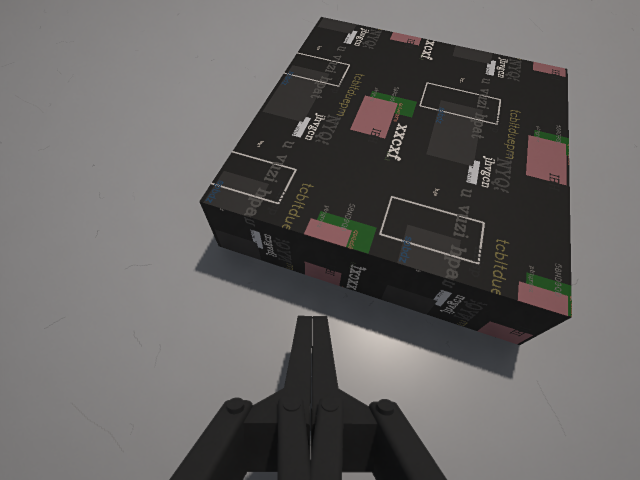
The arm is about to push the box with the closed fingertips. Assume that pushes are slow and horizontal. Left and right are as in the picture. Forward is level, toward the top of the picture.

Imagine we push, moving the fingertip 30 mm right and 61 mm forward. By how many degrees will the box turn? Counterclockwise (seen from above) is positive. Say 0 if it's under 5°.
0
